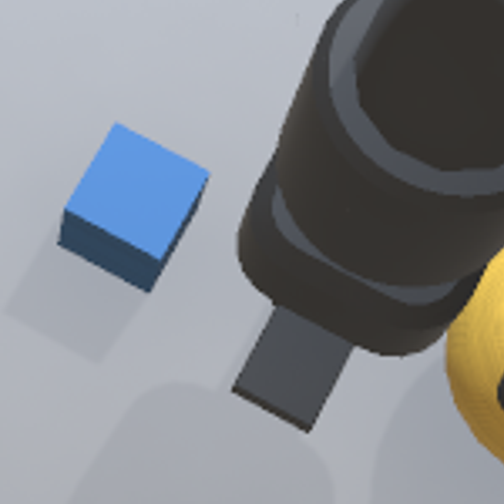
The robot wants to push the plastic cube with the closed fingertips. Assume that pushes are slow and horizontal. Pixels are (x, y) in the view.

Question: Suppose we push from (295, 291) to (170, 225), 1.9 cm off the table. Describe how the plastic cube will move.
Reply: It slides along with almost no turn.
